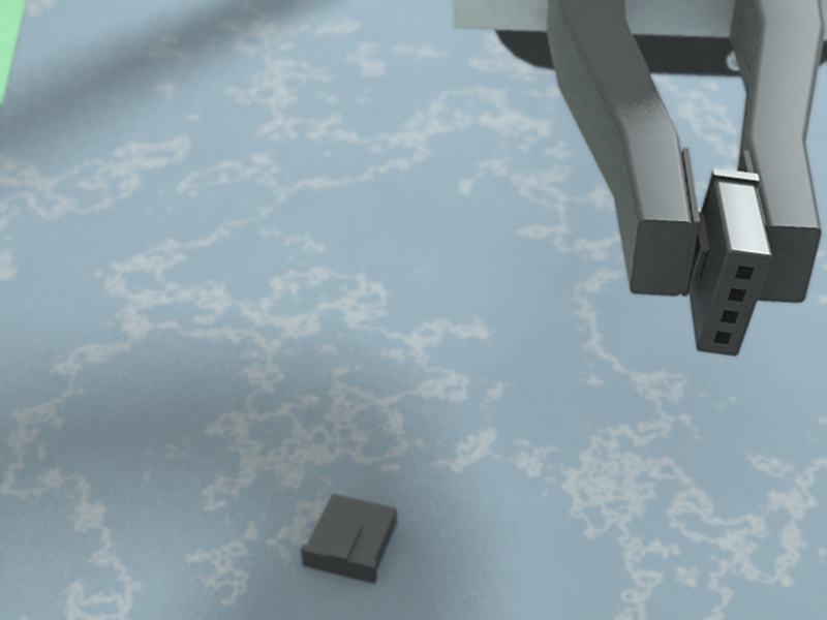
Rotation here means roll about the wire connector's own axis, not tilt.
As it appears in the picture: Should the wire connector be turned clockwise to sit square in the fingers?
No
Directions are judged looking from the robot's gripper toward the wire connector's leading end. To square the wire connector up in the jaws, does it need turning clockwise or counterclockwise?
Clockwise
